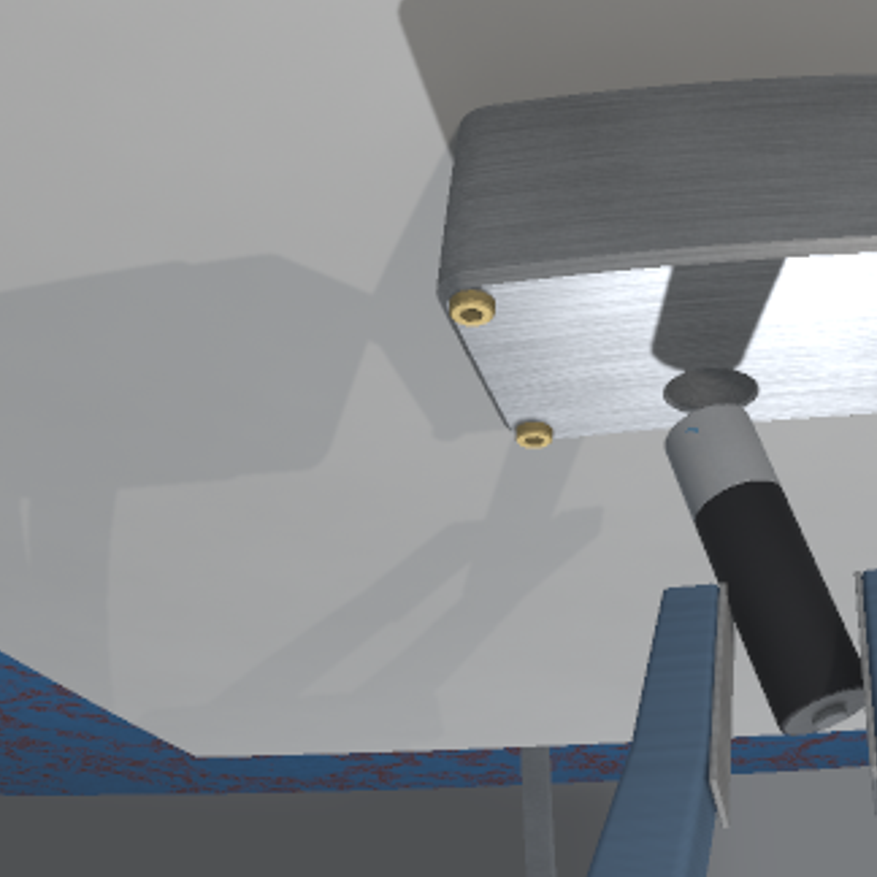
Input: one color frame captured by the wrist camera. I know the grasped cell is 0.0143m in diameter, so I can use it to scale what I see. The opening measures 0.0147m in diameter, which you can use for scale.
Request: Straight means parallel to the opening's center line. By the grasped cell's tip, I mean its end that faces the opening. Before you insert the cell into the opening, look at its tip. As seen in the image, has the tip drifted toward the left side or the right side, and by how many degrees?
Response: The left side, 17 degrees
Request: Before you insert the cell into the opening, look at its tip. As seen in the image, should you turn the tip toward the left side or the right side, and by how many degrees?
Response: The right side, 17 degrees
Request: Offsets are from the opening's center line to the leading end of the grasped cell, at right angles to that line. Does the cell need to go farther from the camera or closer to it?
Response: Farther from the camera, by 4.4 mm.
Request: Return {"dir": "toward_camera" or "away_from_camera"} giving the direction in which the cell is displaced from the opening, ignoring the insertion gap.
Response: {"dir": "toward_camera"}
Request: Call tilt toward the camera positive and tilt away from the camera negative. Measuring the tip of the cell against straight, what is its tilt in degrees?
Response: -8°
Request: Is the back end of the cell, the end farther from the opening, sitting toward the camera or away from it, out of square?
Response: Toward the camera
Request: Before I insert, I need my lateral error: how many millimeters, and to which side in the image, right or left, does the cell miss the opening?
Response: 0.9 mm, left
